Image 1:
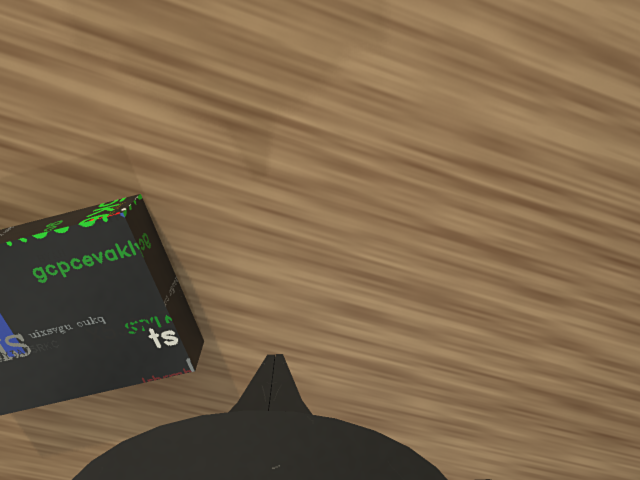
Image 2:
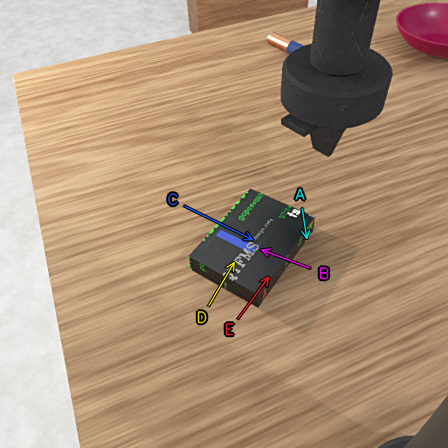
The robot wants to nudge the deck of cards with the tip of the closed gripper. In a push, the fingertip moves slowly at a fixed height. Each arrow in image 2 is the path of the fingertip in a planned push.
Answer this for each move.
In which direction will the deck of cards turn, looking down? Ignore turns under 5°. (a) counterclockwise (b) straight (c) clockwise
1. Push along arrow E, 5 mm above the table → a
